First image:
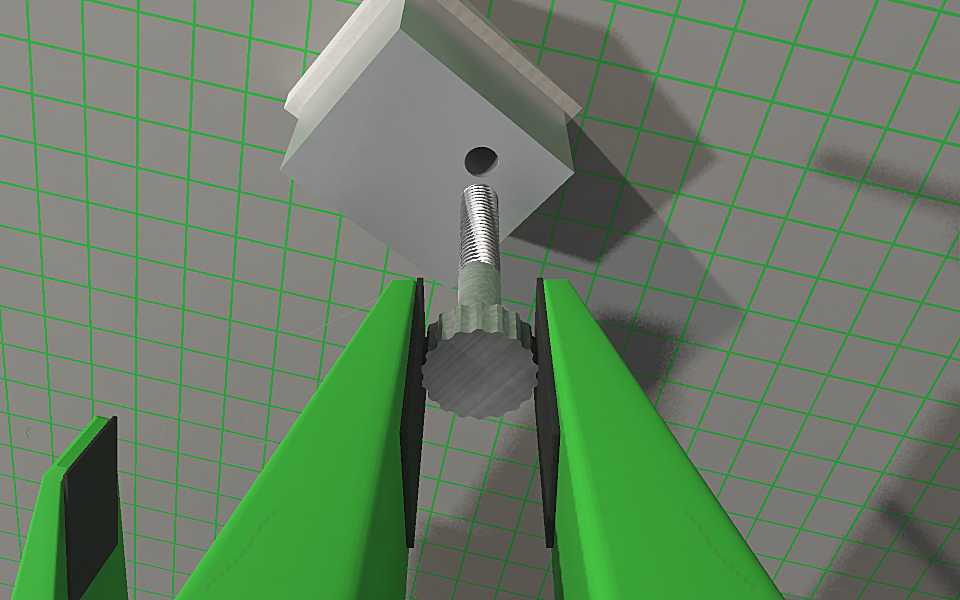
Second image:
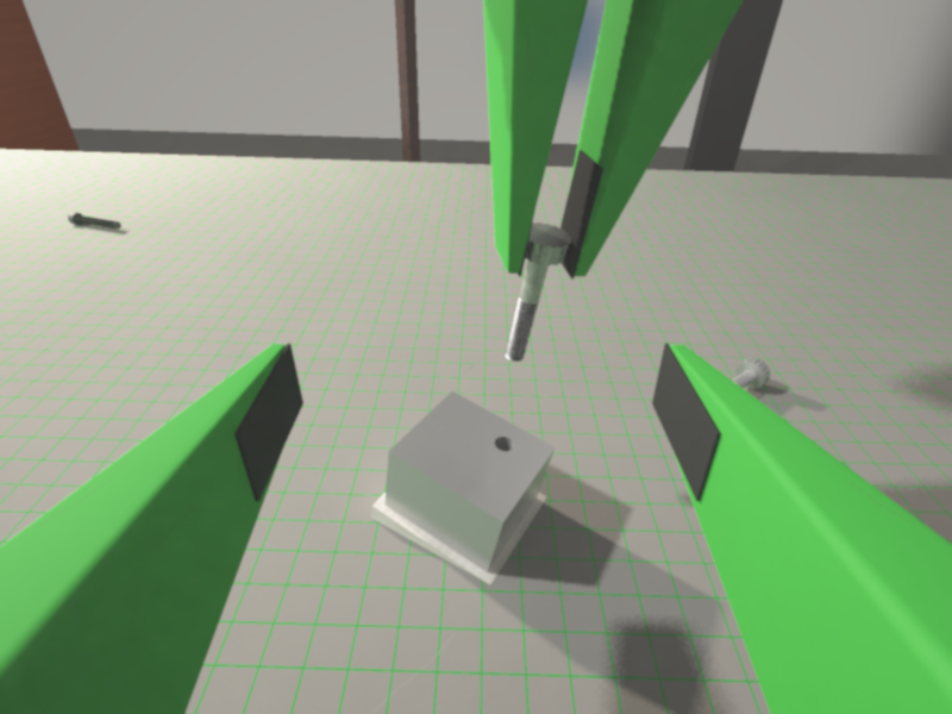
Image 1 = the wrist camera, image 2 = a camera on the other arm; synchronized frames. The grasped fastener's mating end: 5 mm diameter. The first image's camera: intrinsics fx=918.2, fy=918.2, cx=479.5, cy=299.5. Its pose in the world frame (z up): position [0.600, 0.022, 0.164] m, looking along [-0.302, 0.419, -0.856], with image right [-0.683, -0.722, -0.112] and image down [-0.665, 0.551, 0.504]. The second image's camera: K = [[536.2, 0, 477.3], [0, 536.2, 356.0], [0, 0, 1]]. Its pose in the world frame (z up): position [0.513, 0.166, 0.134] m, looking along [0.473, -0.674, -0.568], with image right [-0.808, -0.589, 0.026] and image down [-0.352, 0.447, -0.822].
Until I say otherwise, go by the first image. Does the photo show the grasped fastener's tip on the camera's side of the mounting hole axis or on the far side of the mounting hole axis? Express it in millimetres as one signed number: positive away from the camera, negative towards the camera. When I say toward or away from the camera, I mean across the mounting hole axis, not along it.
-8.0
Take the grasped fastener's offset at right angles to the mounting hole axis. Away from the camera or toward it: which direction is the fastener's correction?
Away from the camera.
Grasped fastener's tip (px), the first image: (479, 199)
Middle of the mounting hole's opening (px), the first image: (481, 162)
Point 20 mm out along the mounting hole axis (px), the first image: (482, 228)
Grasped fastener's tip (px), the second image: (514, 356)
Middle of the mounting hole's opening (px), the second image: (504, 443)
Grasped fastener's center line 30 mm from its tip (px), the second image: (540, 256)
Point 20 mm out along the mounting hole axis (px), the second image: (518, 392)
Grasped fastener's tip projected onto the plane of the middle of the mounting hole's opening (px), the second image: (497, 423)
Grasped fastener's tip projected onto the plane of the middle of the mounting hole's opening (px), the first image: (479, 115)
